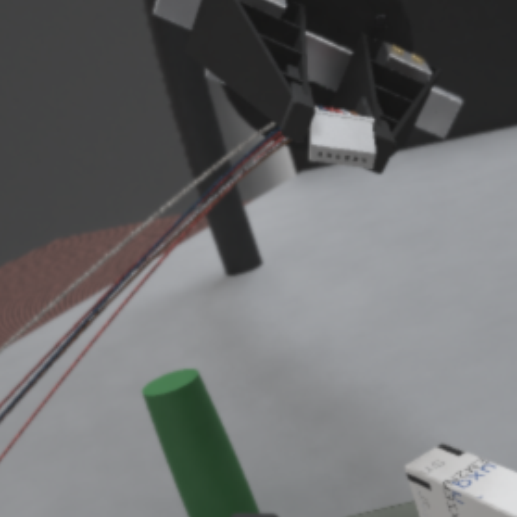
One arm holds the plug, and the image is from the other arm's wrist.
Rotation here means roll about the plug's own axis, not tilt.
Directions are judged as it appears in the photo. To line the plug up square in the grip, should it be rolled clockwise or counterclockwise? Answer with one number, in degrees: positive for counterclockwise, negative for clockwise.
-15
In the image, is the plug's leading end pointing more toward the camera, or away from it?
toward
